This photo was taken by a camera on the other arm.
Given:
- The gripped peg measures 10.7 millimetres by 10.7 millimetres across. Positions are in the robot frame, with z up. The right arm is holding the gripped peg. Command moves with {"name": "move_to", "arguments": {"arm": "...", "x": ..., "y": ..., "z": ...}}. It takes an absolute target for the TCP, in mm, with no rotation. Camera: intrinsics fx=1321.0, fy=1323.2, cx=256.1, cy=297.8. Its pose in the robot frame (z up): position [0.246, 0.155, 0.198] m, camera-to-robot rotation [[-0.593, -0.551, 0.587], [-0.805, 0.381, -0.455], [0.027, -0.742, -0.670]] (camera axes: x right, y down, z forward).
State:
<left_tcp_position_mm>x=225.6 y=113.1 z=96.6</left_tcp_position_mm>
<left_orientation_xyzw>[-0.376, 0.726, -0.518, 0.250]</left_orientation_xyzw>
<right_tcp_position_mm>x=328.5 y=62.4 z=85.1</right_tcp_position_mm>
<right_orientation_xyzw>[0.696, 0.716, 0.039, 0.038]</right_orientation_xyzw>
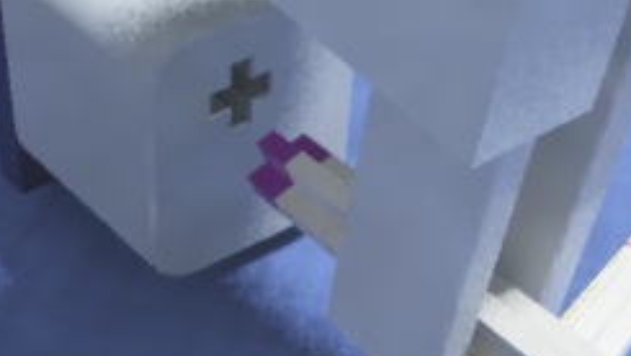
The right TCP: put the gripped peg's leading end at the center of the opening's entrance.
{"name": "move_to", "arguments": {"arm": "right", "x": 339.2, "y": 61.2, "z": 90.3}}
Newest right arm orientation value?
[0.696, 0.716, 0.039, 0.038]
